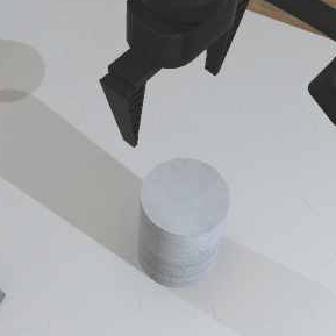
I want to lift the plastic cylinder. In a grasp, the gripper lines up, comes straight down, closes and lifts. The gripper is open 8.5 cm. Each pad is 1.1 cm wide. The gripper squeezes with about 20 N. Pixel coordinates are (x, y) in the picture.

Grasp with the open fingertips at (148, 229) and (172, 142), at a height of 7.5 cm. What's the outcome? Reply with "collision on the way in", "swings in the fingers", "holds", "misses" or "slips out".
collision on the way in
